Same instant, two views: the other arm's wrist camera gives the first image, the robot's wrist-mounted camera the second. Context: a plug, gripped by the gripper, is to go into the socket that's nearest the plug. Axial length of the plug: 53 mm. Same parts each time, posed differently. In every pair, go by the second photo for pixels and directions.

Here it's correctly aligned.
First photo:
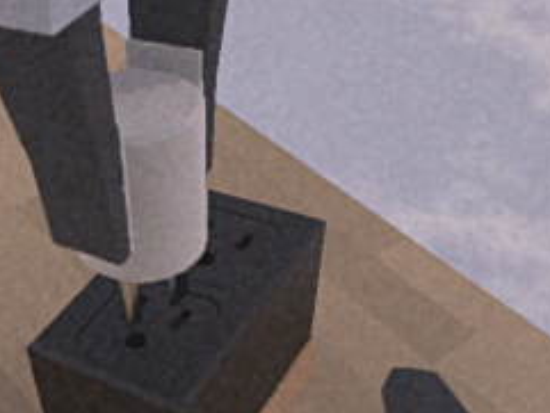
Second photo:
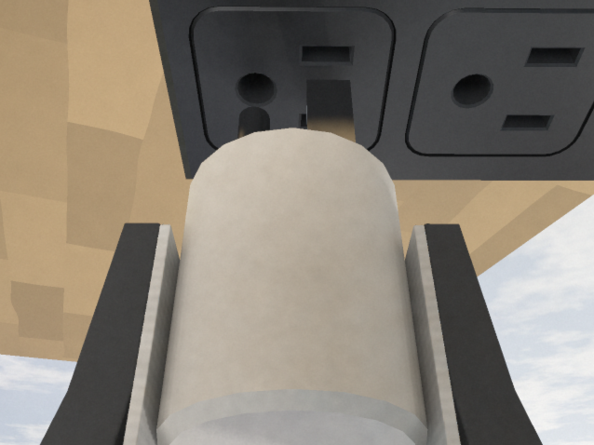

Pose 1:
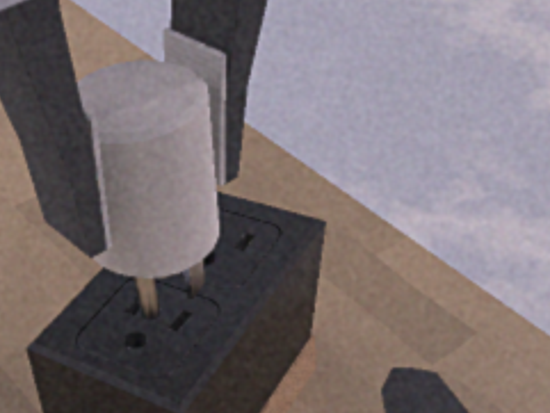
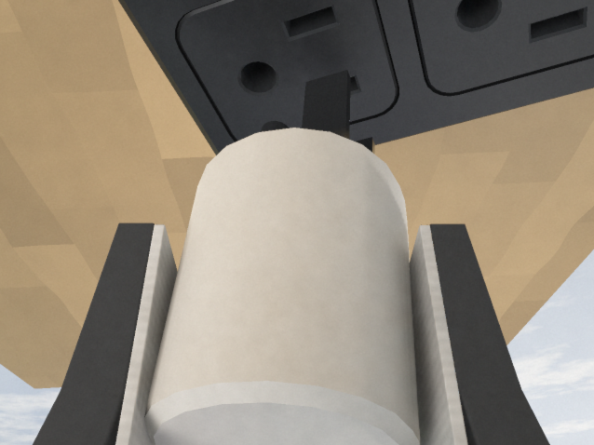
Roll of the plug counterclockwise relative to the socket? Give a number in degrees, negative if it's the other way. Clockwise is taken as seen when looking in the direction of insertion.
2.0
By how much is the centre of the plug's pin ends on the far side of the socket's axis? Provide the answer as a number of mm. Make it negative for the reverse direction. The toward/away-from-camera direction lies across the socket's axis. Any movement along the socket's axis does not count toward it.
3.2
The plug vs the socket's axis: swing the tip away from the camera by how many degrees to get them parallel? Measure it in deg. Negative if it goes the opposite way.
-1.5

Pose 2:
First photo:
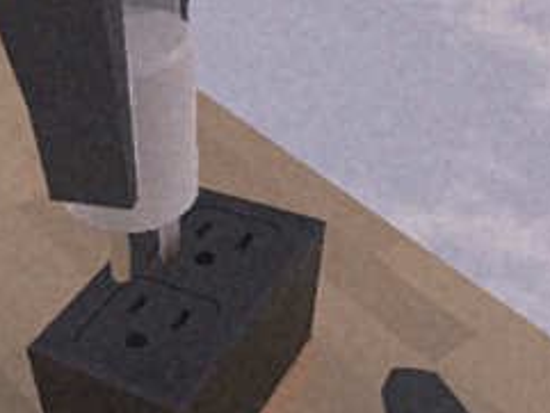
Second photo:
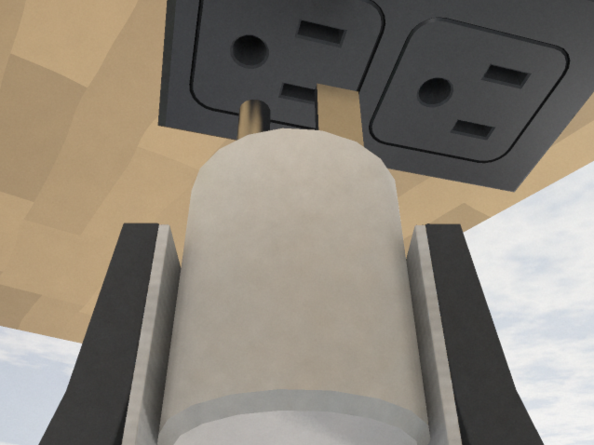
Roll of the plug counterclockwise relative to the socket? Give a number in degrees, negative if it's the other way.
0.6
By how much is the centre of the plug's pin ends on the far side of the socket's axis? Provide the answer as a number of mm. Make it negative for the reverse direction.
-2.4
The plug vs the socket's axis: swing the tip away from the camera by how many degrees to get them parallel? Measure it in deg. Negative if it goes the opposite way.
0.0

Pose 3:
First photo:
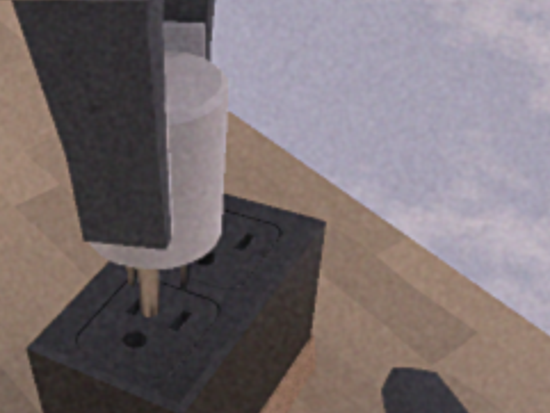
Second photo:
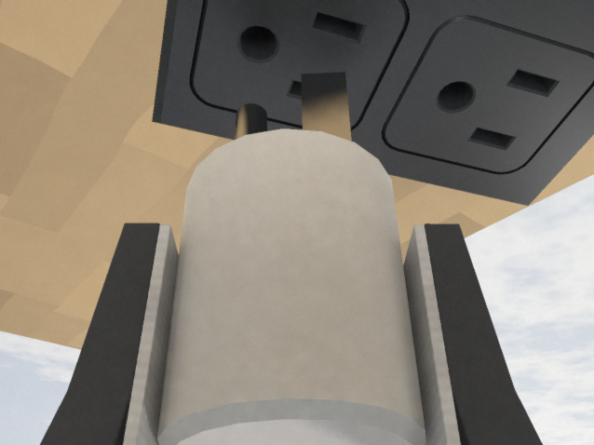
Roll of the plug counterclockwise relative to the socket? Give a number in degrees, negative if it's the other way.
19.6
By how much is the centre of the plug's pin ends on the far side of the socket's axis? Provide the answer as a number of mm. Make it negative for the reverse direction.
2.6
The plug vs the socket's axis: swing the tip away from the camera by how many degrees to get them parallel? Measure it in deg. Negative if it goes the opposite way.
2.0

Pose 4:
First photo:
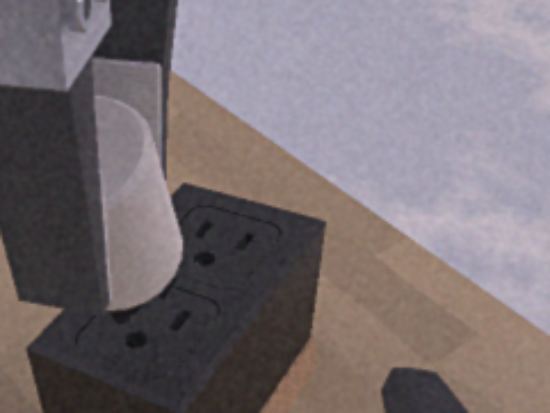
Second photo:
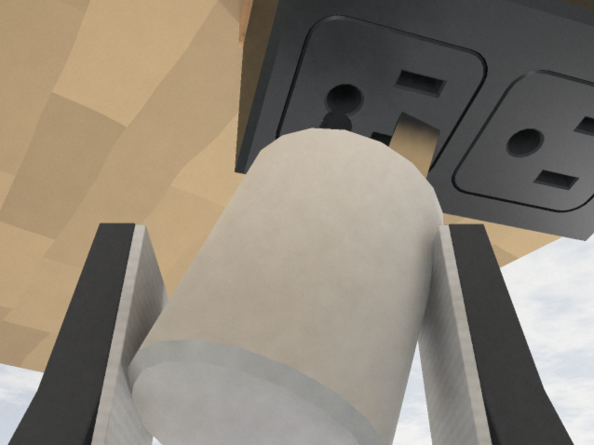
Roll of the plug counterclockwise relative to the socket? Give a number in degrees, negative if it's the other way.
-2.0
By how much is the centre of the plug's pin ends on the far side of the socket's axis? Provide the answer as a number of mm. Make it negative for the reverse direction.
-2.4
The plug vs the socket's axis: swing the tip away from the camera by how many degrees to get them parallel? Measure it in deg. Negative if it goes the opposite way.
-7.5
